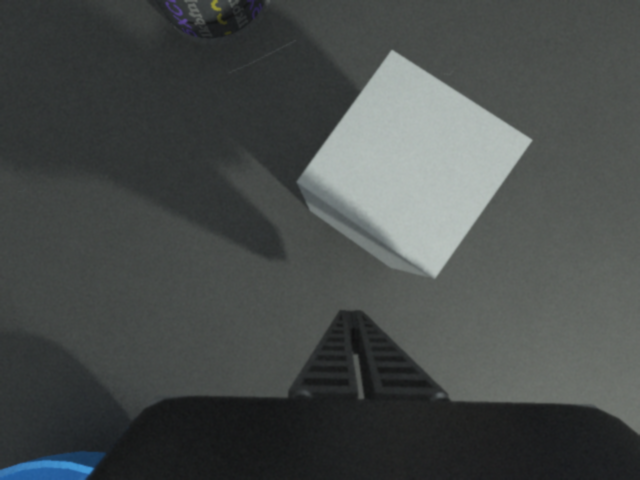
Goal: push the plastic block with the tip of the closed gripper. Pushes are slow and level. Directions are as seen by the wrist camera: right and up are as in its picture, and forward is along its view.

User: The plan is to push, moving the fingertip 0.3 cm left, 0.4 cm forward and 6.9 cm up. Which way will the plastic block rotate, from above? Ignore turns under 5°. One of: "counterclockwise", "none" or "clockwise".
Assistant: clockwise

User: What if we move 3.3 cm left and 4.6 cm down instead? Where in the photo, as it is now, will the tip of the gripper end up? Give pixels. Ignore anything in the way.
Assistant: (282, 416)
